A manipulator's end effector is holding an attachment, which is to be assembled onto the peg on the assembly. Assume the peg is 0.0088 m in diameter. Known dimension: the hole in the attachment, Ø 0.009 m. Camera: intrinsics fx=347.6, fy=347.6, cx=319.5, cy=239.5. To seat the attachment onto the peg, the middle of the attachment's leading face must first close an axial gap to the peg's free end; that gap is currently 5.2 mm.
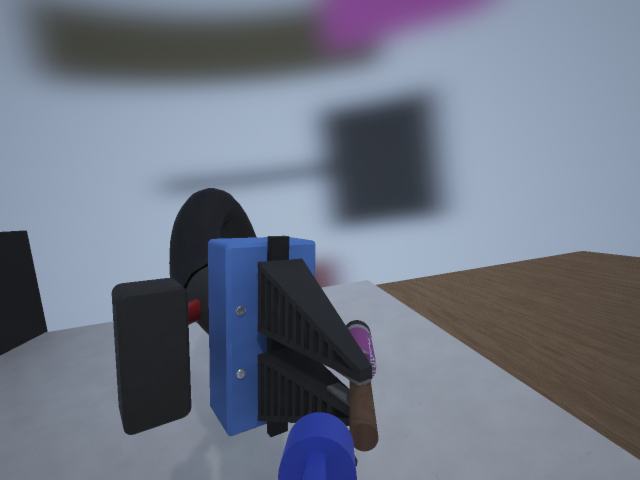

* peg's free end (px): [363, 437]
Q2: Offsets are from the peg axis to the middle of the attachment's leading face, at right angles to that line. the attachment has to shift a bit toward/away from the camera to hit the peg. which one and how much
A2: toward, 1 mm
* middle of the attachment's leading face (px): [320, 446]
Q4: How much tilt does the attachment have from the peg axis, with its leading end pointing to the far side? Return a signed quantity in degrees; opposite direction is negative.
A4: 7
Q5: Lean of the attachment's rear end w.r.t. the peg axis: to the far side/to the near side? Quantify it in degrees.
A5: near side, 7°
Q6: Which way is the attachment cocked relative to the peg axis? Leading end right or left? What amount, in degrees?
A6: left, 2°
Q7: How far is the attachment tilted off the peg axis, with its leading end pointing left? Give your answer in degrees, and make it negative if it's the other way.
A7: 2
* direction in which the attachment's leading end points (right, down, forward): [0.05, 0.08, 1.00]
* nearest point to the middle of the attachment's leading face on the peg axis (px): [364, 448]
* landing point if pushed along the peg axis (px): [321, 436]
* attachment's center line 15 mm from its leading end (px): [317, 477]
